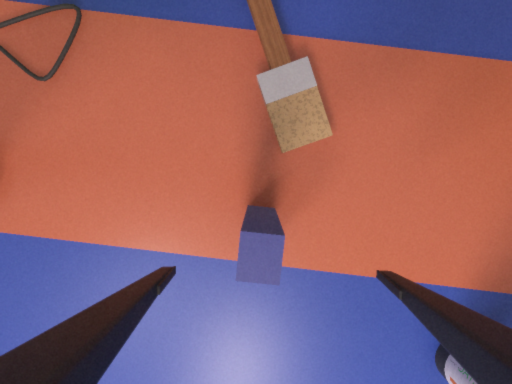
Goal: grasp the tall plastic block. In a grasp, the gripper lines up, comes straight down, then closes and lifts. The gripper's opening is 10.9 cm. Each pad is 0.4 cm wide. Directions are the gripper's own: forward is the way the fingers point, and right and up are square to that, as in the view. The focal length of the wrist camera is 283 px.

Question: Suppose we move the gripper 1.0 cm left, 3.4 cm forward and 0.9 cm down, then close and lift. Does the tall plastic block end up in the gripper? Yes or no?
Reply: Yes

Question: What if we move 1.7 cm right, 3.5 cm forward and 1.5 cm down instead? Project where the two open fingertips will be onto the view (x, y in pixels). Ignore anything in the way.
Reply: (217, 272) and (379, 275)

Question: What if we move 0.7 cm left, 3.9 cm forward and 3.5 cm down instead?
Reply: (182, 297) and (339, 300)
